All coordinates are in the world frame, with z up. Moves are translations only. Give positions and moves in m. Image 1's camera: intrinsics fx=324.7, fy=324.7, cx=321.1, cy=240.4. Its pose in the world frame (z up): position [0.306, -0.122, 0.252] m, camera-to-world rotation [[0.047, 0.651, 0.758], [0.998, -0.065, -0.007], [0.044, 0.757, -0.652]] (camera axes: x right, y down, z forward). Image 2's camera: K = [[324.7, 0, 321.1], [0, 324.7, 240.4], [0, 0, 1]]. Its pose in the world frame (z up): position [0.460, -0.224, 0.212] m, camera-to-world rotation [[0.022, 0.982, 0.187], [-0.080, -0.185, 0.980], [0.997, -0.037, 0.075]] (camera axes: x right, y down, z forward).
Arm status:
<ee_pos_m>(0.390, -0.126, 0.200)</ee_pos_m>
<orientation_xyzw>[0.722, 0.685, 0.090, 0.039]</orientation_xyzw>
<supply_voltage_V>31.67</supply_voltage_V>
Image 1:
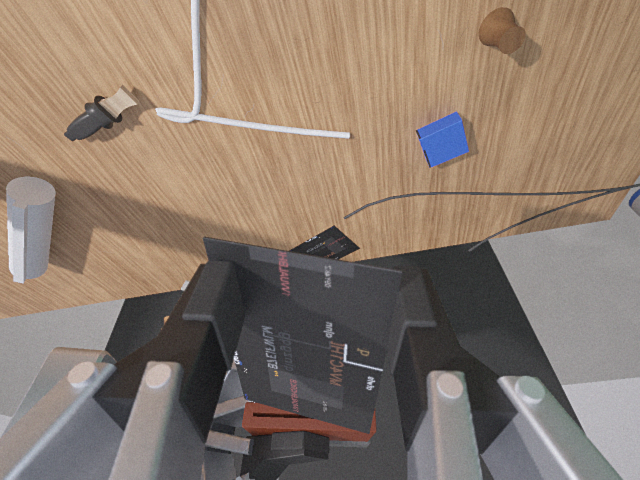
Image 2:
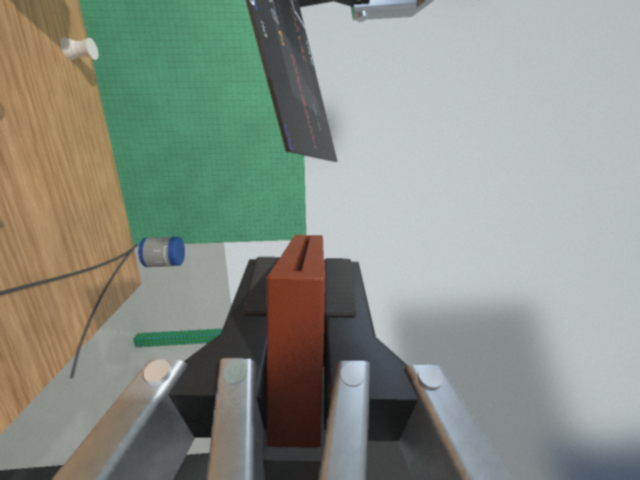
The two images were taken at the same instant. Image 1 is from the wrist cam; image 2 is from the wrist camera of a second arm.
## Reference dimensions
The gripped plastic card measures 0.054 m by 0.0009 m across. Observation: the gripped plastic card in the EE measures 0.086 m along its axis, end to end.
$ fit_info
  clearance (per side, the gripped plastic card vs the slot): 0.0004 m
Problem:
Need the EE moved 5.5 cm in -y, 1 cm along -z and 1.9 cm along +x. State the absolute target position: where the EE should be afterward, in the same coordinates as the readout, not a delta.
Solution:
(0.409, -0.181, 0.190)
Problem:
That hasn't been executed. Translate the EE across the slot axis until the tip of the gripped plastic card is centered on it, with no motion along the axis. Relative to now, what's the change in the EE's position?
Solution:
(0.000, 0.001, -0.004)
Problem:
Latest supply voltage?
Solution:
31.67 V
